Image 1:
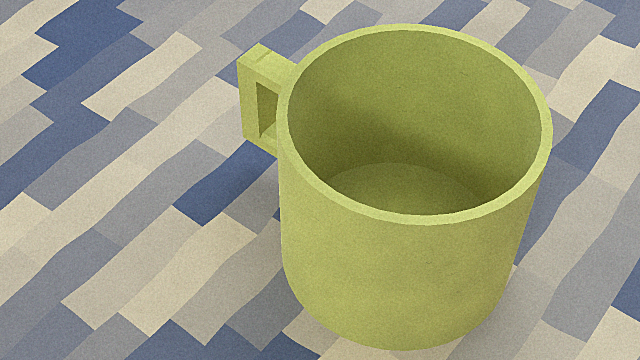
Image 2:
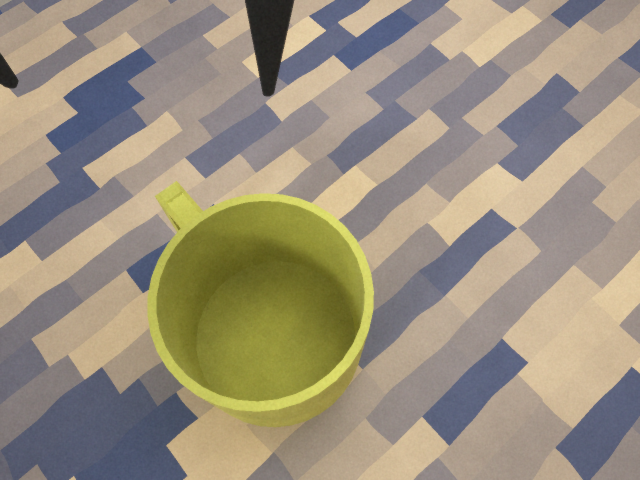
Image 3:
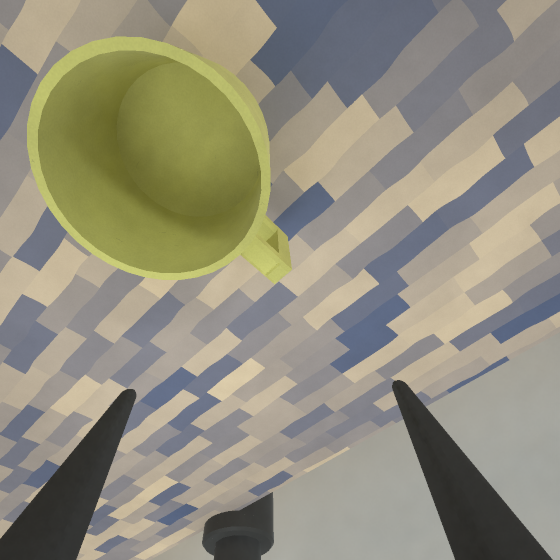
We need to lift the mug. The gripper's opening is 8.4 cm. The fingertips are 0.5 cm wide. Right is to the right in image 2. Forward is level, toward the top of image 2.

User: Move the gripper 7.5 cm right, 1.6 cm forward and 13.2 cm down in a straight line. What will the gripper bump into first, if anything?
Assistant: The mug
